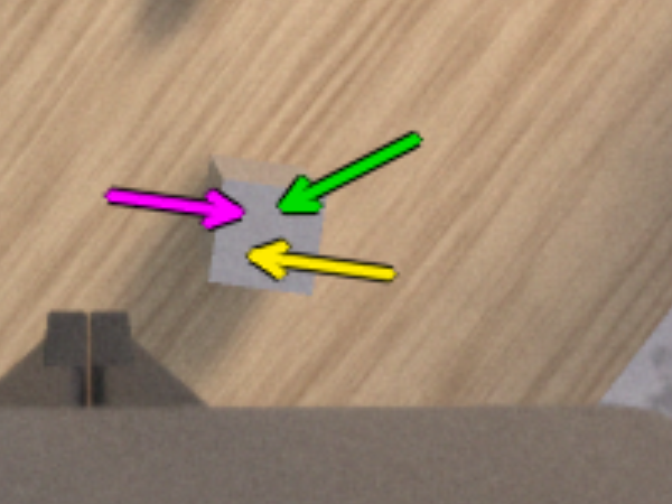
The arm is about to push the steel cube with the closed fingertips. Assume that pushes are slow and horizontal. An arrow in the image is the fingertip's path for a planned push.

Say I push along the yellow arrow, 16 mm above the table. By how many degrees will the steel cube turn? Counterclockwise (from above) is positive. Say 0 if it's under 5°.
-47
